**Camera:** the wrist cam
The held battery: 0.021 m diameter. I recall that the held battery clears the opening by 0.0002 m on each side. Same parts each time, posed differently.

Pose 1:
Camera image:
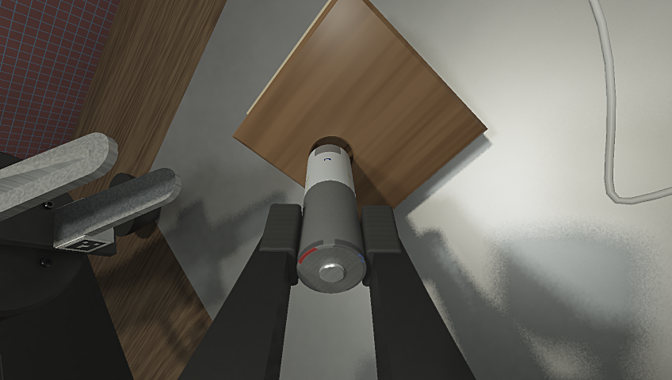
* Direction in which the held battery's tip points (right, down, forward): [-0.03, -0.53, 0.85]

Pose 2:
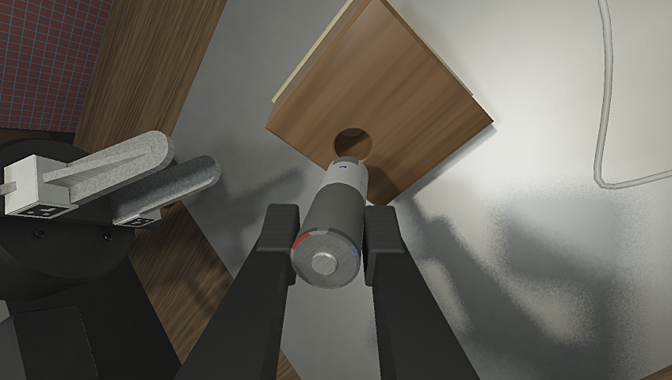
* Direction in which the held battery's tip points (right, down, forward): [0.13, -0.40, 0.91]

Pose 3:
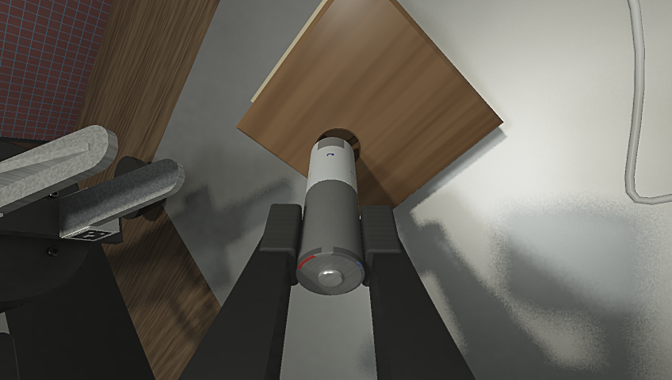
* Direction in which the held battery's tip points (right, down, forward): [0.00, -0.61, 0.79]

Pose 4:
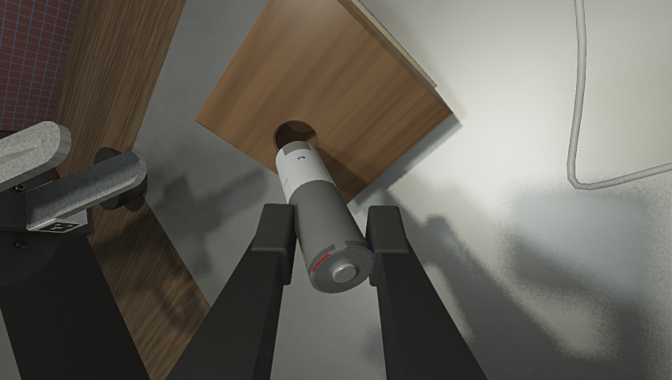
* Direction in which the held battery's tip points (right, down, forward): [-0.30, -0.56, 0.77]

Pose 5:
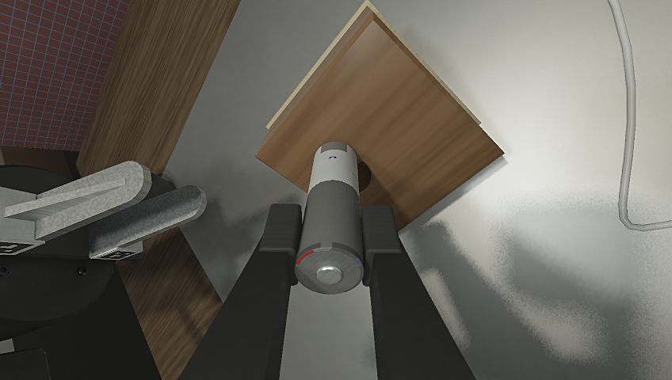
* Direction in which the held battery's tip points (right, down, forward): [0.03, -0.56, 0.83]

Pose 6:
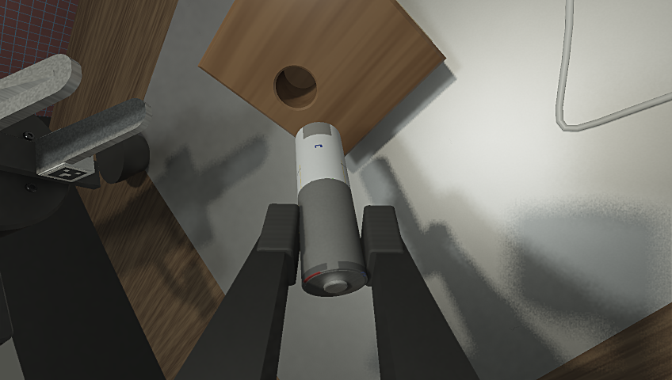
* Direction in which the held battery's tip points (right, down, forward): [-0.12, -0.75, 0.65]

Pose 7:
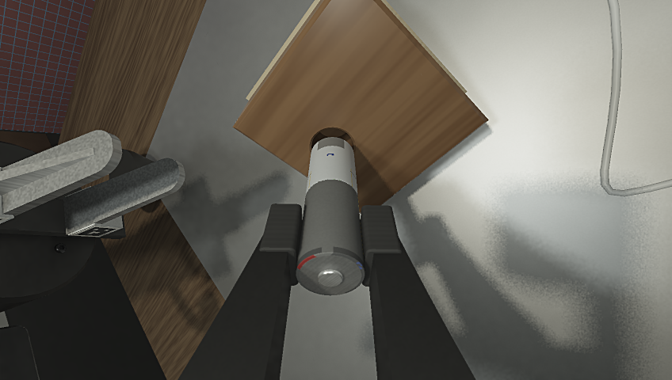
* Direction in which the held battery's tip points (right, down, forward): [0.00, -0.61, 0.79]

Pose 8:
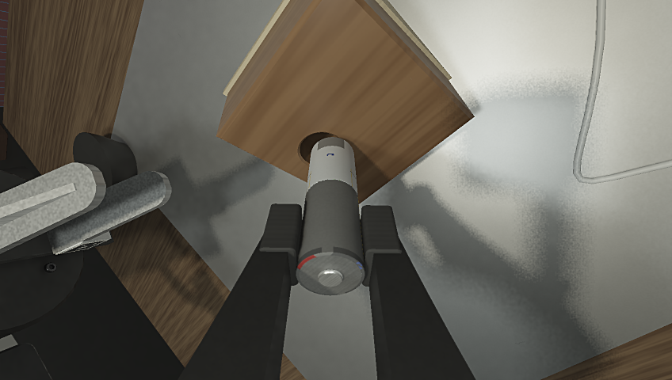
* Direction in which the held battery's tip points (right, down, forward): [0.00, -0.61, 0.79]
